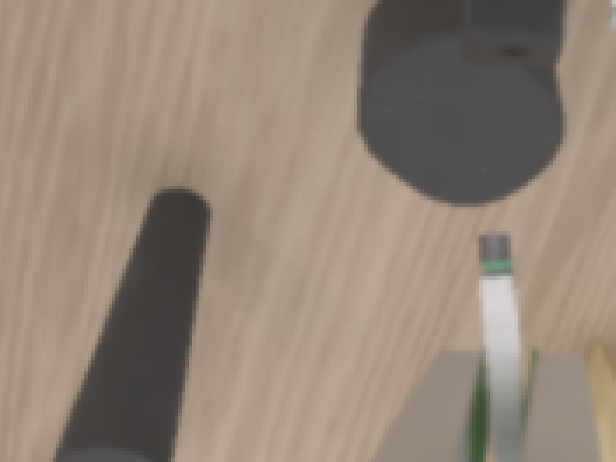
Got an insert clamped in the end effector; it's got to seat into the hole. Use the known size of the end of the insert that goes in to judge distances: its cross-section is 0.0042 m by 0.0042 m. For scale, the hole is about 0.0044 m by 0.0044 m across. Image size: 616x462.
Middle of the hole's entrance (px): [513, 51]
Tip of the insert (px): [494, 234]
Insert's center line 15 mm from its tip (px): [503, 347]
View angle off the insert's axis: 85.4°
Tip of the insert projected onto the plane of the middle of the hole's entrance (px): [497, 56]

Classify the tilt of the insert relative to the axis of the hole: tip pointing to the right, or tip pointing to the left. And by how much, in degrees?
5.5° left

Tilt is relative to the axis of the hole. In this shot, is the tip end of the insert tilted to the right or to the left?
It's tilted to the left.

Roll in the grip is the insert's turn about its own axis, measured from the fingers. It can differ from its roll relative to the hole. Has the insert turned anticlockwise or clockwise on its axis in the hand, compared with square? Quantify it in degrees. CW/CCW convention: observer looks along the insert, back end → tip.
Unclear from this view: somewhere between 24.0° clockwise and 28.0° anticlockwise. I'd look again from closer, or from another side.

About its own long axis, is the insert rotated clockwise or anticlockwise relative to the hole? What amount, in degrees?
Unclear from this view: probably between 12.0° clockwise and 40.0° anticlockwise. I'd look again from closer, or from another side.

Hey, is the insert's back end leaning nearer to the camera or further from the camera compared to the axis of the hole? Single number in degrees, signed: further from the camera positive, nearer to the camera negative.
+4.0

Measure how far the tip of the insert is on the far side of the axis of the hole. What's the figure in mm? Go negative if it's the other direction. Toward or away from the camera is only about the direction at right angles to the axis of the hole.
+2.4

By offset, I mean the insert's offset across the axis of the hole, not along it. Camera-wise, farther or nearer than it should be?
Farther

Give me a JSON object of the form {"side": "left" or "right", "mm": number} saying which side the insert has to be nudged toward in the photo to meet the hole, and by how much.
{"side": "right", "mm": 2.1}

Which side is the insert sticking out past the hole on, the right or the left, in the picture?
left
